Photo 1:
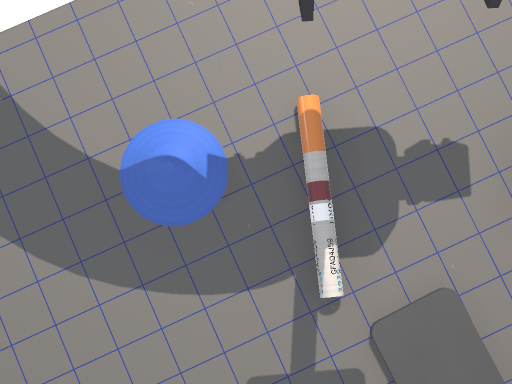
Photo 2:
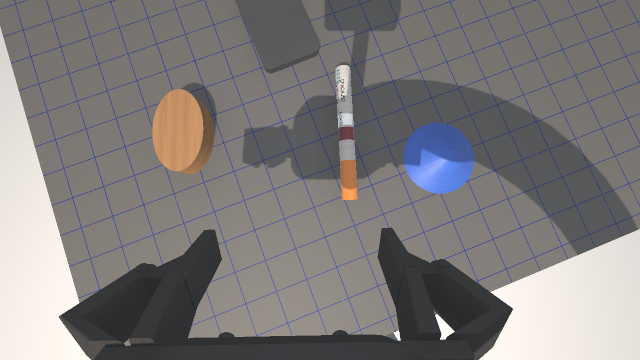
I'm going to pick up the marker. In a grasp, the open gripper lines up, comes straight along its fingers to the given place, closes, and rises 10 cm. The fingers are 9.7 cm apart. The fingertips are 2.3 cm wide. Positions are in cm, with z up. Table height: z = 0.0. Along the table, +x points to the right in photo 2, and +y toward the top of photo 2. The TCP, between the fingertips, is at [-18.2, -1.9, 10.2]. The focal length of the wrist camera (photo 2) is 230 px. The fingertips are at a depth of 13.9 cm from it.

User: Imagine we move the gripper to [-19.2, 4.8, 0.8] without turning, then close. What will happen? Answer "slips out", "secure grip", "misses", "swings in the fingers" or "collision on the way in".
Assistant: collision on the way in

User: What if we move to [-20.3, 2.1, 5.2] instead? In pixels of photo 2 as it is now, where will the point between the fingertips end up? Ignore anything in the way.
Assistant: [279, 183]

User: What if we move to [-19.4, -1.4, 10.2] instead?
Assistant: [280, 236]

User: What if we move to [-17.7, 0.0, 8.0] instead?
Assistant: [309, 211]
